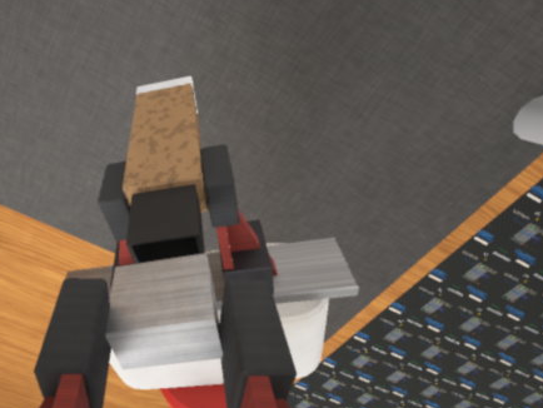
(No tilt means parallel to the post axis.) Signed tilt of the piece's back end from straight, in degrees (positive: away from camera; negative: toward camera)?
-9°

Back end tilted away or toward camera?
toward

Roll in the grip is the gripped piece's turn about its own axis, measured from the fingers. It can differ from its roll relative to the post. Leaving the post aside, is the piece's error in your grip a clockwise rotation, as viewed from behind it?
No

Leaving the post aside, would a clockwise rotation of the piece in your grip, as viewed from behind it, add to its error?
No

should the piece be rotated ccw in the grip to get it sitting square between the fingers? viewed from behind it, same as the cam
no
